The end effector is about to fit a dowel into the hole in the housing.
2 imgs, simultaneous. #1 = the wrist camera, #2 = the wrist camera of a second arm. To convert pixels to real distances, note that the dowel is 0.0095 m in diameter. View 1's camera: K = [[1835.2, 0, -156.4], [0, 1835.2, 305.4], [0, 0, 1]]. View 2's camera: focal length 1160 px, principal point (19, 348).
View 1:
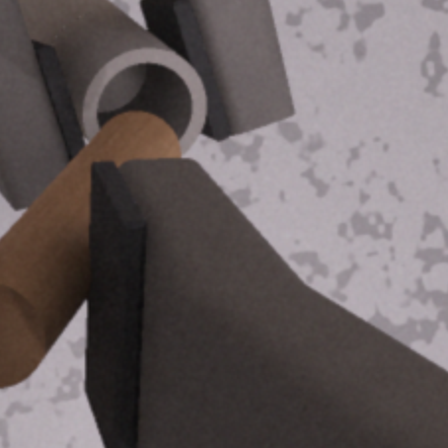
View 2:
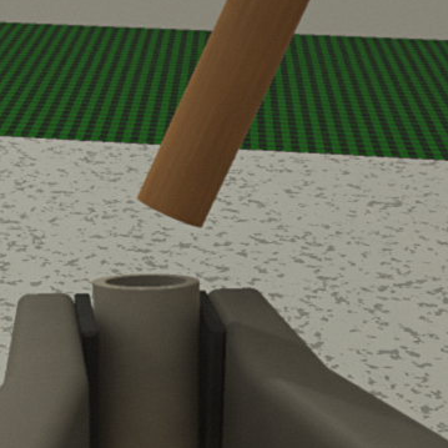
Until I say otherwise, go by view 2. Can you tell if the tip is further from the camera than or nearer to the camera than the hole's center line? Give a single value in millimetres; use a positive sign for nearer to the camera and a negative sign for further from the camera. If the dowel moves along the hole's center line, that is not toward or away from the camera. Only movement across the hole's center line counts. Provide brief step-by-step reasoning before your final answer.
View 2: tip at (169, 212), hole at (145, 281)
View 1: tip at (137, 153), hole at (144, 110)
Let g be the gap along the axis, d the offset away from view 2's camera, and s the offset to the right in view 2
s ≈ 3.1 mm
In view 2 it looks 9.1 mm out along the axis: 0.99 g + 0.15 d = 9.1
In view 1 it looks 2.8 mm out along the axis: 0.31 g + 0.78 d - 0.54 s = 2.8
Solving: g = 8.9 mm, d = 2.2 mm
Final answer: -2.2

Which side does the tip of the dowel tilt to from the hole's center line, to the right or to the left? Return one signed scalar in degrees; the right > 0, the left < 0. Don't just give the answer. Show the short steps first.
Tip at (169, 212)
20 mm back along its center line: (235, 69)
If it were straight, that would be at (169, 57)
The difference has a component of 66.2 px to the right
At about 7.86 px/mm, that's 66.2 / 7.86 = 8.4 mm
Its back end leans asin(8.4 / 20) = 25° that way, so its tip points to the left
Final answer: -25

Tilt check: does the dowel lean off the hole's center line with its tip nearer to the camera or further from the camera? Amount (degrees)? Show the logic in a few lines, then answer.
If it were straight, the dowel would be seen about 85° from end-on
It's seen about 83° from end-on
Its back end leans 85 - 83 = 2° nearer to the camera, so its tip points further from the camera
Final answer: 2° further
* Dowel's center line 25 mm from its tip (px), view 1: (80, 223)
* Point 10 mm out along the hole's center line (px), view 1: (165, 130)
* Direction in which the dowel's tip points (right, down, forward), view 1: [0.36, -0.34, 0.87]
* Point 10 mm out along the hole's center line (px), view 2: (145, 205)
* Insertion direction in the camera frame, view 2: [0.03, 0.98, 0.20]
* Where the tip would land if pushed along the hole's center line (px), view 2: (169, 278)
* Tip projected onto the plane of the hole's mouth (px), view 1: (120, 135)

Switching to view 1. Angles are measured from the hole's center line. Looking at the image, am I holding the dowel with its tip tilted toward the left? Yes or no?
No

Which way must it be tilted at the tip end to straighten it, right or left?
left
